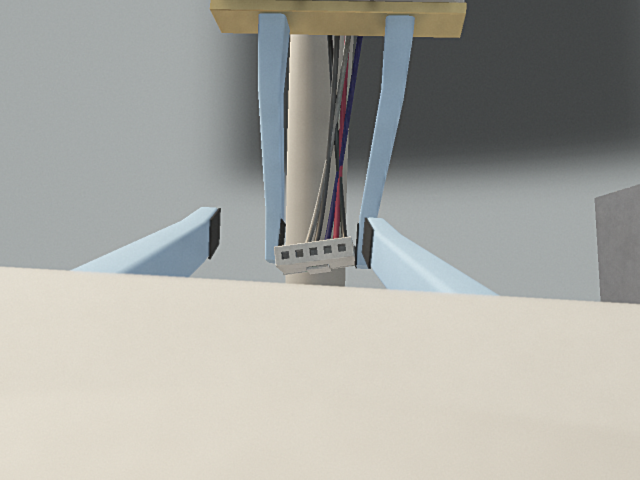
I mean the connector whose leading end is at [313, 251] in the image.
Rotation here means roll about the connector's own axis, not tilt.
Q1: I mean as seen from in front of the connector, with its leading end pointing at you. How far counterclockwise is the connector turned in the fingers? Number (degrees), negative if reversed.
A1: 11.1
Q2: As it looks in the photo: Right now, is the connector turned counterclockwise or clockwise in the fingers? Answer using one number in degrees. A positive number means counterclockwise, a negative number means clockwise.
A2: 11.1
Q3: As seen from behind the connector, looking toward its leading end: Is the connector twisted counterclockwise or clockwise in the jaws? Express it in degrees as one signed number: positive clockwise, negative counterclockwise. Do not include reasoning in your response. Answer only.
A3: 11.1
